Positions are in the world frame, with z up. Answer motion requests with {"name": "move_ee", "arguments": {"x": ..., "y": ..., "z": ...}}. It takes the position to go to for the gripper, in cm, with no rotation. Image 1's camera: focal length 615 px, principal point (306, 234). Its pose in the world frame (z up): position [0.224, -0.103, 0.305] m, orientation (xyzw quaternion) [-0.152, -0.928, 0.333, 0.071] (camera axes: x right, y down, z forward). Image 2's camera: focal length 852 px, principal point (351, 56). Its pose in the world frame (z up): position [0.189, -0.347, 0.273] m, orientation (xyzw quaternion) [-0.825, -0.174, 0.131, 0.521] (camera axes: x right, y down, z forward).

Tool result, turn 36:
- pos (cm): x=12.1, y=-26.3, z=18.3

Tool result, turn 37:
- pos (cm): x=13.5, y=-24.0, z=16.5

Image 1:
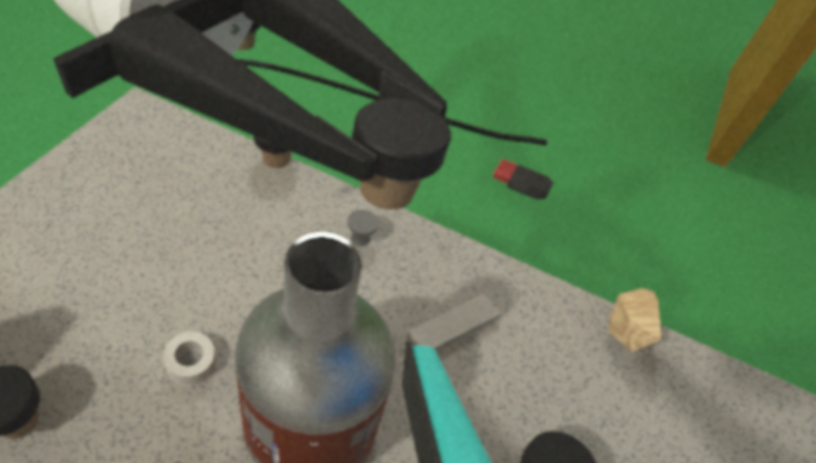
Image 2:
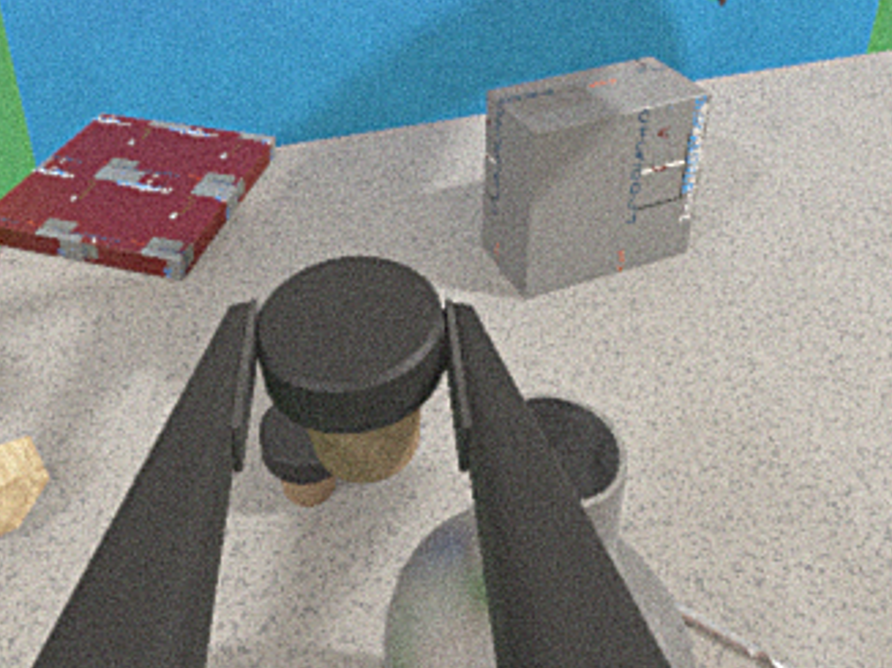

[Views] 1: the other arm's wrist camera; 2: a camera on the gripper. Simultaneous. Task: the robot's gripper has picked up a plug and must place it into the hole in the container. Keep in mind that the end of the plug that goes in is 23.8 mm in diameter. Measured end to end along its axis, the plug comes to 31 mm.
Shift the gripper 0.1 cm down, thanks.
{"name": "move_ee", "arguments": {"x": 13.5, "y": -24.0, "z": 16.4}}
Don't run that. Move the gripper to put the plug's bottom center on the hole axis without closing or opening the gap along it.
{"name": "move_ee", "arguments": {"x": 16.7, "y": -22.1, "z": 16.5}}
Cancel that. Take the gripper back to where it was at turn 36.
{"name": "move_ee", "arguments": {"x": 12.1, "y": -26.3, "z": 18.3}}
